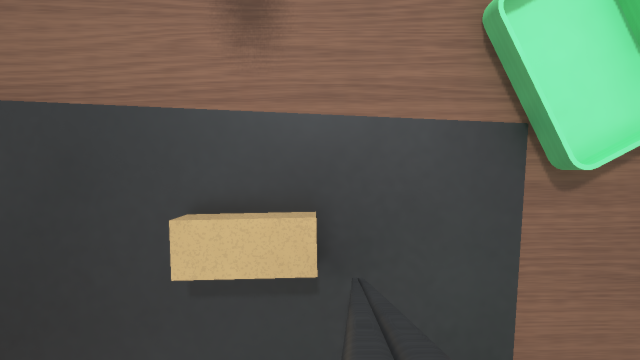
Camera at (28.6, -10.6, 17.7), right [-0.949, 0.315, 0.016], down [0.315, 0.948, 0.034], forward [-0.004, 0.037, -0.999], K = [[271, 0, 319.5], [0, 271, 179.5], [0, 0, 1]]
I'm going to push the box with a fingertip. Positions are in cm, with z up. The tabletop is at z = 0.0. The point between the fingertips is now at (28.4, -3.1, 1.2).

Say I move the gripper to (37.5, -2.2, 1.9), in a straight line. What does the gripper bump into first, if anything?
Nothing

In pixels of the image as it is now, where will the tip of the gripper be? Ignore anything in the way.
(216, 351)

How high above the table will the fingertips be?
1.9 cm
